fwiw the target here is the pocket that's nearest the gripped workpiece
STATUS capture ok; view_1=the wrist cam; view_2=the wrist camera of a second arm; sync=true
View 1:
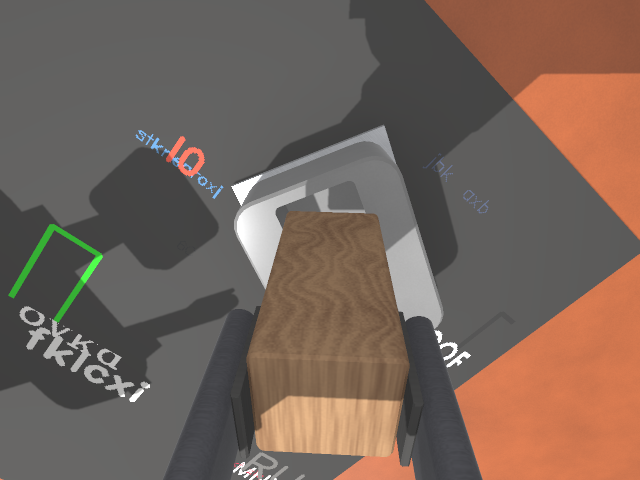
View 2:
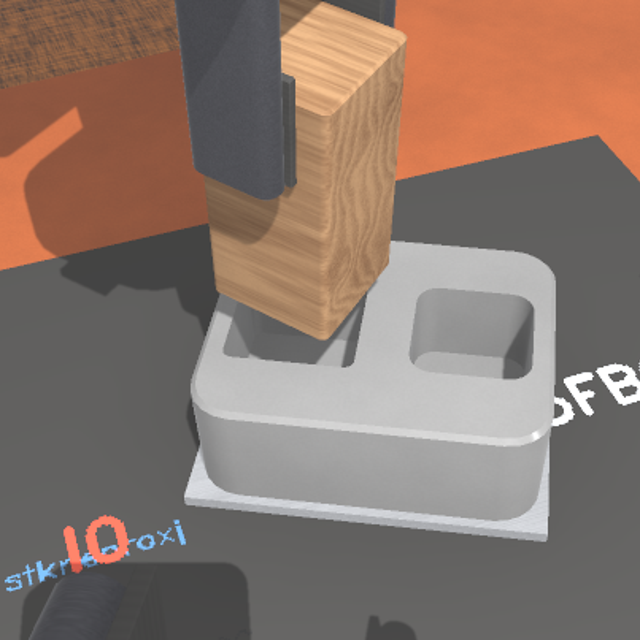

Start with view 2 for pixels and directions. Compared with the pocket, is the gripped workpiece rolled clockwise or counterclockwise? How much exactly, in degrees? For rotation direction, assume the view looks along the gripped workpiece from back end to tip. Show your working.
Across its tip, its midline runs from (252, 252) to (357, 300)
Matched to the pocket, that would run from (242, 268) to (365, 284)
So it's rolled about 22° clockwise
Final answer: 22° clockwise

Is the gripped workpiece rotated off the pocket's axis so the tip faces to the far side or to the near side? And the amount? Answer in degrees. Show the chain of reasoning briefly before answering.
Tip at (303, 276)
50 mm back along its center line: (302, 115)
If it were straight, that would be at (292, 104)
The difference has a component of 10.8 px to the near side
At about 2.59 px/mm, that's 10.8 / 2.59 = 4.2 mm
Its back end leans asin(4.2 / 50) = 5° that way, so its tip points to the far side
Final answer: 5° to the far side

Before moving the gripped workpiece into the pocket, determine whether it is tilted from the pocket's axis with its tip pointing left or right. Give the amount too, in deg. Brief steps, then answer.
Tip at (303, 276)
50 mm back along its center line: (302, 115)
If it were straight, that would be at (292, 104)
The difference has a component of 8.6 px right
At about 4.63 px/mm, that's 8.6 / 4.63 = 1.9 mm
Its back end leans asin(1.9 / 50) = 2° that way, so its tip points left
Final answer: 2° left

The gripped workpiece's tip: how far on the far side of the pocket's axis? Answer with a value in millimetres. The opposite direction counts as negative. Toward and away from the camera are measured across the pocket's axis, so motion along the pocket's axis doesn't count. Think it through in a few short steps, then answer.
View 2: tip at (303, 276), pocket at (298, 315)
View 1: tip at (331, 250), pocket at (327, 231)
Let g be the gap along the axis, d the offset away from view 2's camera, and s the offset to the right in view 2
s ≈ 2.1 mm
In view 2 it looks 9.9 mm out along the axis: 0.72 g + 0.69 d = 9.9
In view 1 it looks 0.8 mm across the axis (right is positive): 0.86 d + 0.51 s = 0.8
Solving: g = 14.1 mm, d = -0.3 mm
Final answer: -0.3
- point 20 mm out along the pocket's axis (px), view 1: (329, 253)
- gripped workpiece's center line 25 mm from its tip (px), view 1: (329, 291)
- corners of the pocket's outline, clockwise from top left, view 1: (273, 209), (353, 178), (379, 251), (305, 277)
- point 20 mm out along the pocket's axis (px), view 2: (294, 258)
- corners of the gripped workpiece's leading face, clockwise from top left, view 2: (285, 217), (387, 262), (324, 341), (216, 290)
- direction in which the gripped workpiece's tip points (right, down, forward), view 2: [-0.07, 0.61, 0.79]
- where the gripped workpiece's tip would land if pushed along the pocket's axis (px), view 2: (306, 316)
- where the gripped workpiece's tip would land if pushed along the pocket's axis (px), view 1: (330, 235)

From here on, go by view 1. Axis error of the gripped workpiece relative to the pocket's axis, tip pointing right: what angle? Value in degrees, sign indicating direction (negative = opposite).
3
